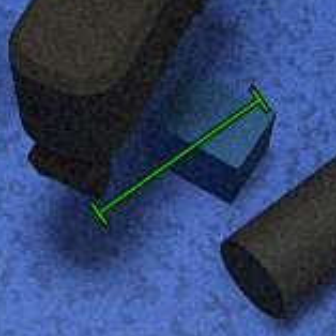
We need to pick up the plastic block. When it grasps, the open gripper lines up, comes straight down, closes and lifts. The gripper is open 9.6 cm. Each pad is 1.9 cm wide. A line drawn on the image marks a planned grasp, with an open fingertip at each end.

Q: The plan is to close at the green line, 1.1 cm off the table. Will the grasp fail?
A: No.
